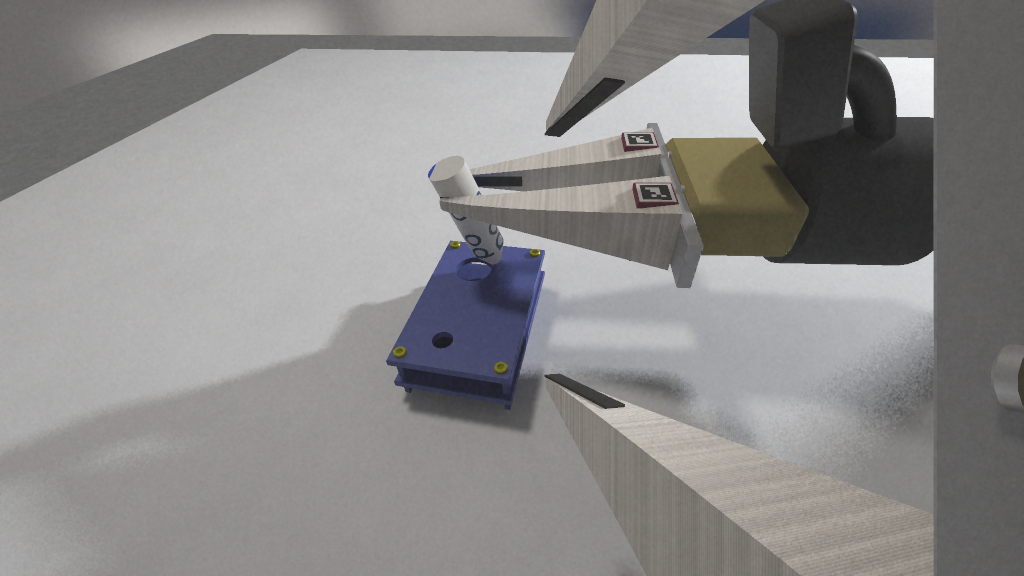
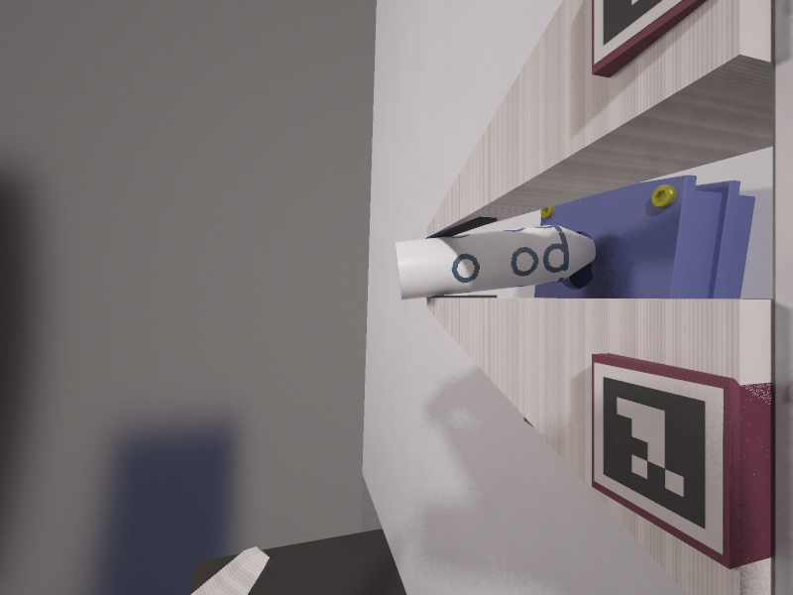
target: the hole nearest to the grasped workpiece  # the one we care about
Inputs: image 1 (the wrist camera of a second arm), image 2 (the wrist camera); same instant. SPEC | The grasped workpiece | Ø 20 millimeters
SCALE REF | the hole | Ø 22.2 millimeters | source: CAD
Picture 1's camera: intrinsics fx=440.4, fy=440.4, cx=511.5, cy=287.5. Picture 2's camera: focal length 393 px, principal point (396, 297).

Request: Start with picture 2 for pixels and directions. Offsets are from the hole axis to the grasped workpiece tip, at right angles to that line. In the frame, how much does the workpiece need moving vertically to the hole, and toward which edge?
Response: 4.1 mm, toward the bottom edge

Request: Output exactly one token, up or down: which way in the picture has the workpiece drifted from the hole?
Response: up

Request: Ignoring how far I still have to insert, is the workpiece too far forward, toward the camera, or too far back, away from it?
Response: It's too far forward.

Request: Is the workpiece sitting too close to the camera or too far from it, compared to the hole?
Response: Too close

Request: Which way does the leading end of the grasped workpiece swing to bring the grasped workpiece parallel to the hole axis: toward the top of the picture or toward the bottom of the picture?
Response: down

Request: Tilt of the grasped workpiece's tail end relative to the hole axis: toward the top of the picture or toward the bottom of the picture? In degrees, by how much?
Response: down, 8°

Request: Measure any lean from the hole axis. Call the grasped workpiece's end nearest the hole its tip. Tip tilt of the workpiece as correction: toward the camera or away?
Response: As correction, the tip should be tilted 16° away from the camera.

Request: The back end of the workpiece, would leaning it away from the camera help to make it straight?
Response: No

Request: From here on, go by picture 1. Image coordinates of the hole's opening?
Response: (473, 268)

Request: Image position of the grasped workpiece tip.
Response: (495, 259)

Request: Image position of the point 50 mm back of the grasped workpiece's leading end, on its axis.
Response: (460, 194)

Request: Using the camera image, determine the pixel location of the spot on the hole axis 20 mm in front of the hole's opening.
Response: (470, 242)

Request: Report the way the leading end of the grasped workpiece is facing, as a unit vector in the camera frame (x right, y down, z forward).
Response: [0.33, 0.63, 0.70]

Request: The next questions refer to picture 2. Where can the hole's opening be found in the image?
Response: (575, 260)

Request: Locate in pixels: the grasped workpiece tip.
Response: (589, 249)

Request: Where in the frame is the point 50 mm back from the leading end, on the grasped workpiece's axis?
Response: (446, 265)

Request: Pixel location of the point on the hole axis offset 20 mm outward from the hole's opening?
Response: (531, 259)

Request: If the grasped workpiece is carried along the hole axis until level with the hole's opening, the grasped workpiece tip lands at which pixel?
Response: (603, 250)

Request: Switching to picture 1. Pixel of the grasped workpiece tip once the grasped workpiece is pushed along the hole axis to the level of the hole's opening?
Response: (495, 266)
